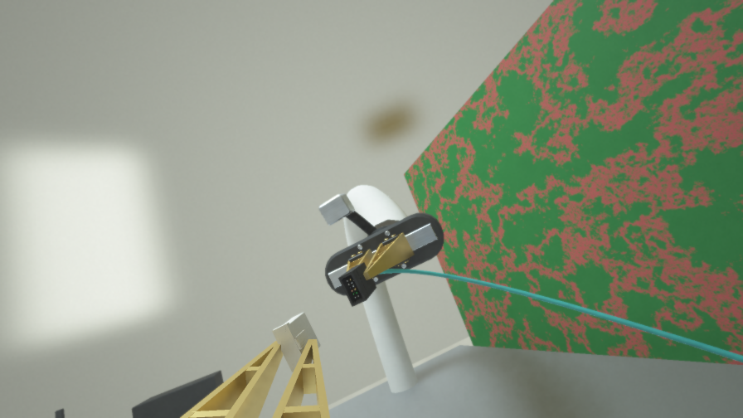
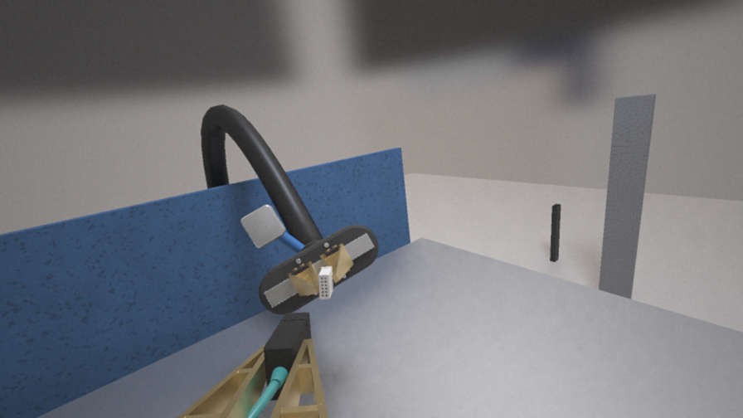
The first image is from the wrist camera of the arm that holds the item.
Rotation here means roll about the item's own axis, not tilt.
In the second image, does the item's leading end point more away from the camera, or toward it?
Toward

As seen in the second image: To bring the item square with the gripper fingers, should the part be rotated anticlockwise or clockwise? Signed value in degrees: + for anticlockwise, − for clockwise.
26

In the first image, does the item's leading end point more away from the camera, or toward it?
Away
